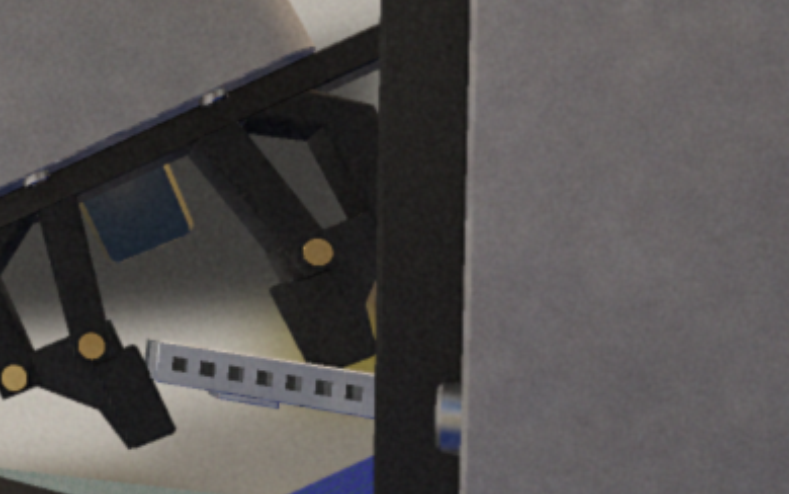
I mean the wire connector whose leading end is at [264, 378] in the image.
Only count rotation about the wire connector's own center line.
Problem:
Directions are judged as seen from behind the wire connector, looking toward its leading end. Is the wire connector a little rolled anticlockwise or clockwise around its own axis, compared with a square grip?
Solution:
Anticlockwise

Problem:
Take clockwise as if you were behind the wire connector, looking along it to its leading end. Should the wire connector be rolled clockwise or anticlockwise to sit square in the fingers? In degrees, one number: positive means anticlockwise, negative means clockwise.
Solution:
-31.7

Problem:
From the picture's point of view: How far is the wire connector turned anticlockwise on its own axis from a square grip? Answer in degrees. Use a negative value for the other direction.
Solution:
-31.7

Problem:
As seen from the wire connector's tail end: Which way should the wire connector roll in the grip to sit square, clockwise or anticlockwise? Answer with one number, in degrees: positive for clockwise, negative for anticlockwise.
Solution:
31.7

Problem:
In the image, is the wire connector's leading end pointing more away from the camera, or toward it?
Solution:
Toward
